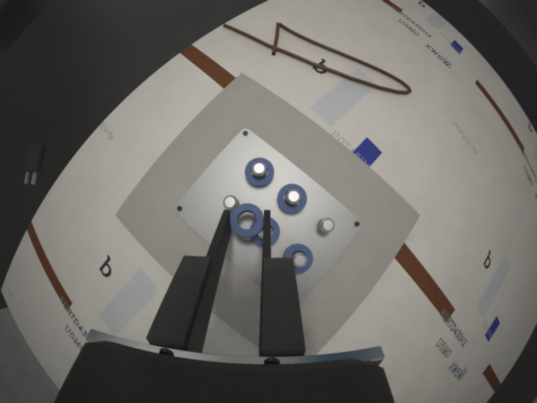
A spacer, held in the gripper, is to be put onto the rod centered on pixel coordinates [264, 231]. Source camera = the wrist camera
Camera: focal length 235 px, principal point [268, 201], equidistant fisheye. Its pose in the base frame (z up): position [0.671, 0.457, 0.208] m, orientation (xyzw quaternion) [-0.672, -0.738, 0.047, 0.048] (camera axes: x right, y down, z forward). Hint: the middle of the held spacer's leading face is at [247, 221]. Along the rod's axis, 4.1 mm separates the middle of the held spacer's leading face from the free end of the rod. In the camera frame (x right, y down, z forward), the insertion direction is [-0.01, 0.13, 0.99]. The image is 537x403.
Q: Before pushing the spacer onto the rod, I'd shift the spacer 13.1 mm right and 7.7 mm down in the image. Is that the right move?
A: Not yet. Swing the spacer's back end 9° down in the image, pivoting on its leading end. Then make that move, and slide it straight on.
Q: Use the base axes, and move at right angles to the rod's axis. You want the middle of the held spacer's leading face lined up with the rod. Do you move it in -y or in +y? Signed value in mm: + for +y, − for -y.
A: 13.8
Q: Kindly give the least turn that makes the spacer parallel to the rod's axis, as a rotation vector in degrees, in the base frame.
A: [0, 9, 0]
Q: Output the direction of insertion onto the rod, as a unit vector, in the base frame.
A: [0.00, 0.00, -1.00]
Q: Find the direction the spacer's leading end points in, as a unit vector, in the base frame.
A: [0.16, 0.00, -0.99]
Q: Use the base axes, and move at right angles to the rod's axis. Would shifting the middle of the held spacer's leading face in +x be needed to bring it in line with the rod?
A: Yes
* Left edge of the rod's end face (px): [259, 231]
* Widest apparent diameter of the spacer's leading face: 33 px
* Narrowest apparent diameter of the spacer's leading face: 32 px
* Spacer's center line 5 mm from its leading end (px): [247, 219]
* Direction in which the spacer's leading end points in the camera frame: [-0.02, 0.29, 0.96]
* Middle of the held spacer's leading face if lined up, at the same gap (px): [264, 231]
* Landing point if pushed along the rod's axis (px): [248, 221]
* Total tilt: 9°
